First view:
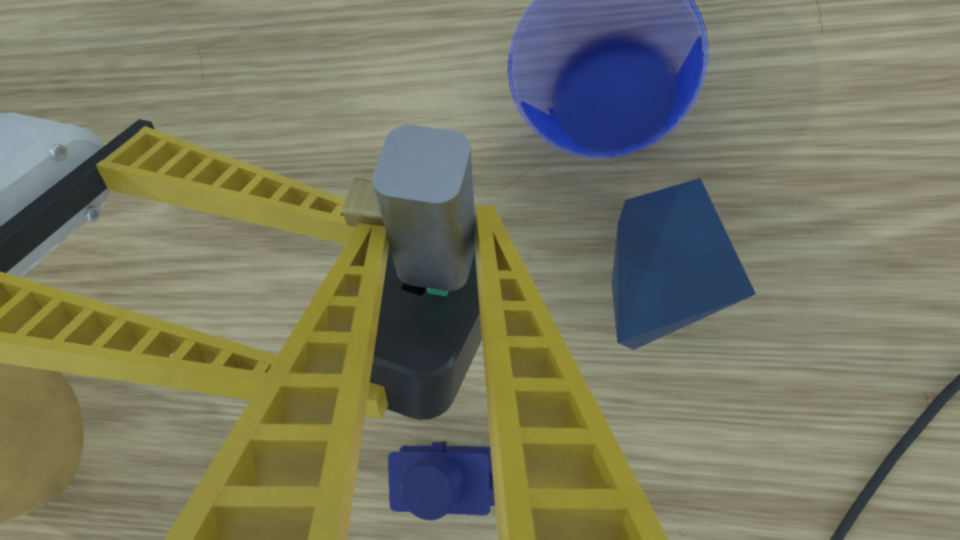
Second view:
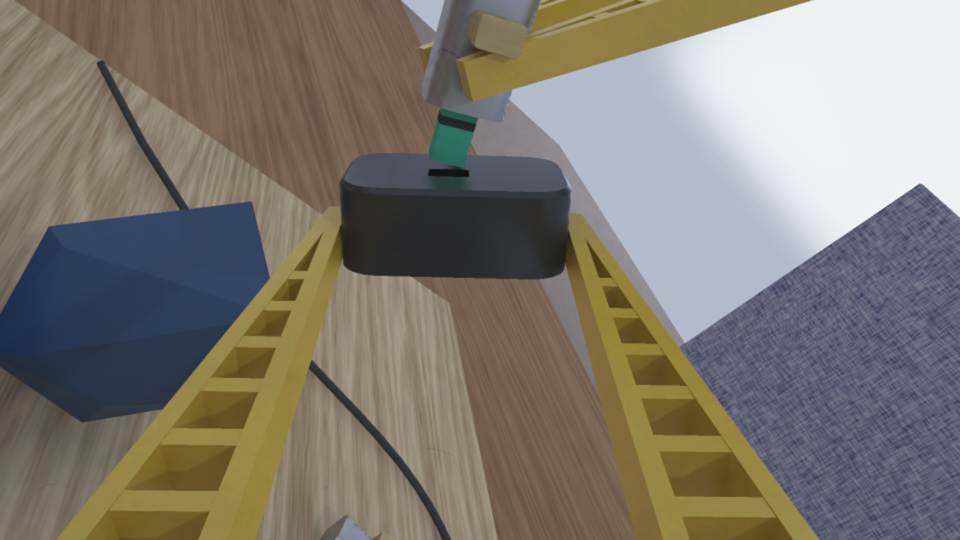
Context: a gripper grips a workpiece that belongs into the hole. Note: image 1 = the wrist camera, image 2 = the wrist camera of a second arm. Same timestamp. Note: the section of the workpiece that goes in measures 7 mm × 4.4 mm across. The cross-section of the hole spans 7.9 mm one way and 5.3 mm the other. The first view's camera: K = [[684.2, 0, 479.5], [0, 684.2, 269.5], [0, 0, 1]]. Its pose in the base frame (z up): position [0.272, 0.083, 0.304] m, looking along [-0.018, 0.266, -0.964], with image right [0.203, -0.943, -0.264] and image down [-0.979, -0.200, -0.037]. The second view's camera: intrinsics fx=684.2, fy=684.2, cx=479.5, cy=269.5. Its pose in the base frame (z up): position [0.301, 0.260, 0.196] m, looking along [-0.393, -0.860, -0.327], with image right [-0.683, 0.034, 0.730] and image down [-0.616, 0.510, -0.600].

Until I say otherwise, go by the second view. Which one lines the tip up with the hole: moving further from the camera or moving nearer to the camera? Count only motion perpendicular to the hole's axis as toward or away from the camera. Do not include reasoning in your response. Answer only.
Nearer

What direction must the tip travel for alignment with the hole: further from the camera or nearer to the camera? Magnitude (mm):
Nearer, 5 mm

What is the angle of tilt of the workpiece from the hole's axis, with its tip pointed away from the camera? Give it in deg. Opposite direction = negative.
+1

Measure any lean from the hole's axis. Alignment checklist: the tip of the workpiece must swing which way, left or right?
right

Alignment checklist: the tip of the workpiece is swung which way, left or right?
left

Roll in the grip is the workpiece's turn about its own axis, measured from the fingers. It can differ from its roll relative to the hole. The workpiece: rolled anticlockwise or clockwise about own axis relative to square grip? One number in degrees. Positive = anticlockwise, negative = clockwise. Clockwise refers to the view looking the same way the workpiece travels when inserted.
-12

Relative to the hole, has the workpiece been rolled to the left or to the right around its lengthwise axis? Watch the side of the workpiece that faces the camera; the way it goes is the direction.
Right
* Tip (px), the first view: (440, 281)
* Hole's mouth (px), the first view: (418, 280)
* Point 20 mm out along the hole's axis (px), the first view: (419, 214)
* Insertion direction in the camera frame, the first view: [-0.07, 0.68, 0.73]
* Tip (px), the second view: (445, 160)
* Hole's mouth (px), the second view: (448, 172)
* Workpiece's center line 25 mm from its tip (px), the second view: (481, 35)
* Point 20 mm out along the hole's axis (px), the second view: (450, 66)
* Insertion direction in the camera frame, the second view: [-0.04, 0.92, 0.40]
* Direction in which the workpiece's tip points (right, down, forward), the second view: [-0.29, 0.88, 0.38]
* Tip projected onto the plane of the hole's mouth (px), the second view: (445, 166)
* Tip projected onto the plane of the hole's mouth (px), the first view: (440, 285)

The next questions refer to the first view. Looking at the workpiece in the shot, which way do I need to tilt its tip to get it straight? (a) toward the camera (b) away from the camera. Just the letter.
a

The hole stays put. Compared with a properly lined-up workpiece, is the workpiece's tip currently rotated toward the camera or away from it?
The tip is rotated 13° away from the camera.

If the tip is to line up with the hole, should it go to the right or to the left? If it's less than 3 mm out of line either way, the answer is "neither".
Left

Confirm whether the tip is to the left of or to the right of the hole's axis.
Right
